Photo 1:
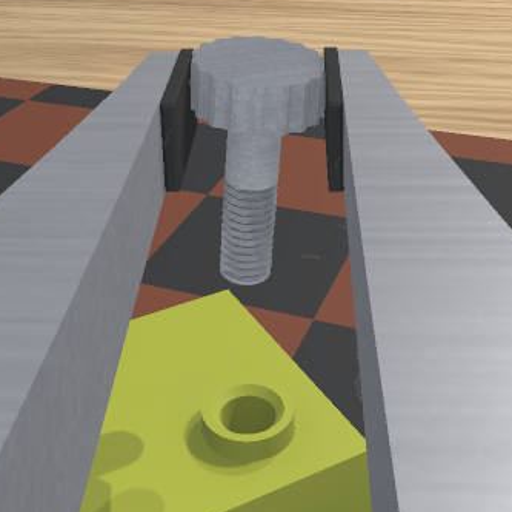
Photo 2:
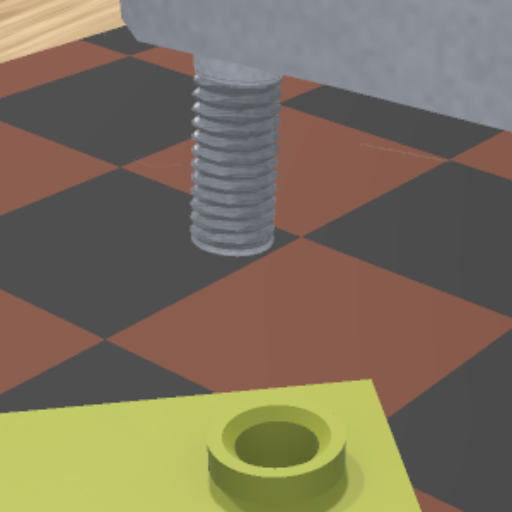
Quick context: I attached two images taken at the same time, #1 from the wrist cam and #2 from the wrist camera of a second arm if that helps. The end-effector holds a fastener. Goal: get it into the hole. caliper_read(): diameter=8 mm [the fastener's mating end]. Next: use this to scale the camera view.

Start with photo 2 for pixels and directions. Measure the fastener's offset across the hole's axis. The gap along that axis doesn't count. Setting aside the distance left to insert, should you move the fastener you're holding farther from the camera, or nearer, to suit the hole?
Nearer

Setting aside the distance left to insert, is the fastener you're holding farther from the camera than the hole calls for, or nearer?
Farther

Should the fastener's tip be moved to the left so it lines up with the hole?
No

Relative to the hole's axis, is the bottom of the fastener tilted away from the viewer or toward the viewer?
Toward

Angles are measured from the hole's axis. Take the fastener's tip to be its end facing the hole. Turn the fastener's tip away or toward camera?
away

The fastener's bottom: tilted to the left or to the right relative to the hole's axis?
Left
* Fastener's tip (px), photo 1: (244, 270)
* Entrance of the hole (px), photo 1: (247, 408)
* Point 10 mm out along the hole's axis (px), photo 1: (245, 352)
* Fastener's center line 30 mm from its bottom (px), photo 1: (257, 87)
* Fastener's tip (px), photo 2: (232, 241)
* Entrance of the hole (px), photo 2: (276, 435)
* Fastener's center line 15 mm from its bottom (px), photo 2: (238, 82)
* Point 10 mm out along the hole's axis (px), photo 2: (274, 352)
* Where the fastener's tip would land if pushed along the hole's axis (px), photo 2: (240, 427)
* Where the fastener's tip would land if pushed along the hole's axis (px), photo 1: (249, 390)

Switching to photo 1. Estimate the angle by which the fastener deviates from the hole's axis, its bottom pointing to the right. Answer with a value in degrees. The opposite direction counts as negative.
-5
